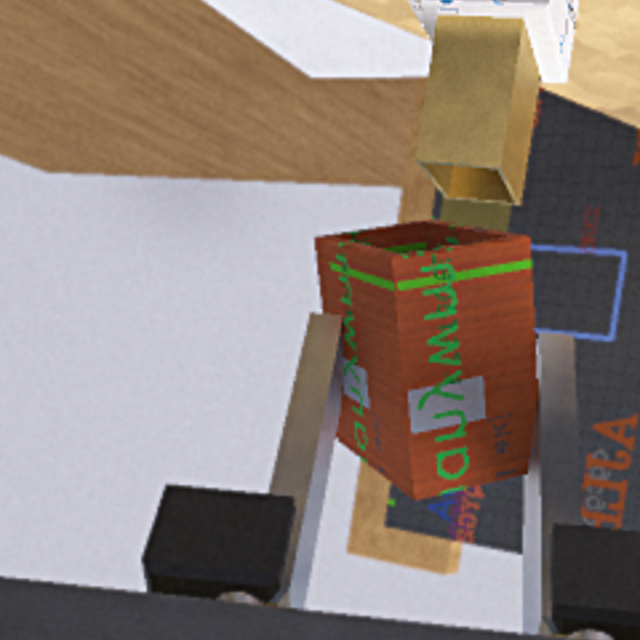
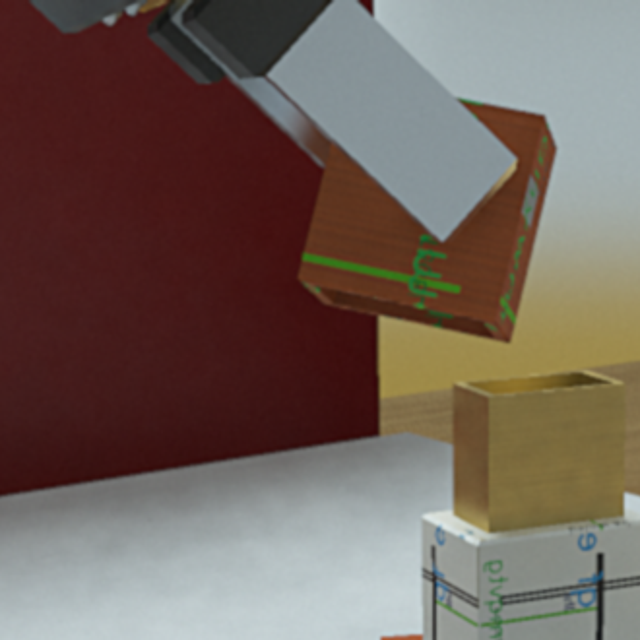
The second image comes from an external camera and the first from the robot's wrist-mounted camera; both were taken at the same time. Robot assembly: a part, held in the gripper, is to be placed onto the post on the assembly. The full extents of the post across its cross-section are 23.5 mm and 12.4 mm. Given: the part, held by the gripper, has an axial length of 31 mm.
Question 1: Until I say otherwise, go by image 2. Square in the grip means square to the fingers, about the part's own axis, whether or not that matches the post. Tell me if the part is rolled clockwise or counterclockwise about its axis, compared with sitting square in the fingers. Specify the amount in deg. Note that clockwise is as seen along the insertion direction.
25.9° clockwise

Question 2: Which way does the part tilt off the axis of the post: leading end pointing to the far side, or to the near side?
near side

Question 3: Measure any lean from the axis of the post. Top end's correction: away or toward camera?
toward

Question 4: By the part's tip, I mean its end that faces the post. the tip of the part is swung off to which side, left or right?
left

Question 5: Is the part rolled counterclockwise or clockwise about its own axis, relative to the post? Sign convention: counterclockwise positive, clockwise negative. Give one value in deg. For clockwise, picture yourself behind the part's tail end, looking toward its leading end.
-36.4

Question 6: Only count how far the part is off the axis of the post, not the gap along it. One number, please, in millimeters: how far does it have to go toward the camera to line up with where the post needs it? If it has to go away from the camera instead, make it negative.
-12 mm

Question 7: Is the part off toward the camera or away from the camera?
toward the camera

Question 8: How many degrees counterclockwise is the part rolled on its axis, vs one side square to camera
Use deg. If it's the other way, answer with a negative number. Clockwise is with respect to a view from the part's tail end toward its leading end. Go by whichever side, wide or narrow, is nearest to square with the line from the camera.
-11.9

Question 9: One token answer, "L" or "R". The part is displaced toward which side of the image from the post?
L

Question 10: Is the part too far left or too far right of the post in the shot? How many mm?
Left, 20 mm
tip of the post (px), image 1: (471, 184)
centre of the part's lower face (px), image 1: (413, 236)
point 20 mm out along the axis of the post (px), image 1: (450, 314)
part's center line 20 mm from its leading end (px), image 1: (426, 381)
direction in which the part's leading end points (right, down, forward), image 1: [-0.11, -0.95, -0.29]
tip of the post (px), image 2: (538, 383)
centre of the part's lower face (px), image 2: (406, 312)
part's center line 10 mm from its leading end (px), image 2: (422, 247)
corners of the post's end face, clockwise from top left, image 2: (452, 383), (586, 370), (625, 383), (488, 396)
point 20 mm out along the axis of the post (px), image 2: (539, 253)
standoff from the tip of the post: 13 mm
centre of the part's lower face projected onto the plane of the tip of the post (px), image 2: (407, 398)
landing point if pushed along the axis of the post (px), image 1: (428, 139)

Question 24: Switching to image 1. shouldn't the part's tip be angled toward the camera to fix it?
no

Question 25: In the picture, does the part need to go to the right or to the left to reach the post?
It needs to go to the right.

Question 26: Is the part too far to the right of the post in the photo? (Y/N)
N
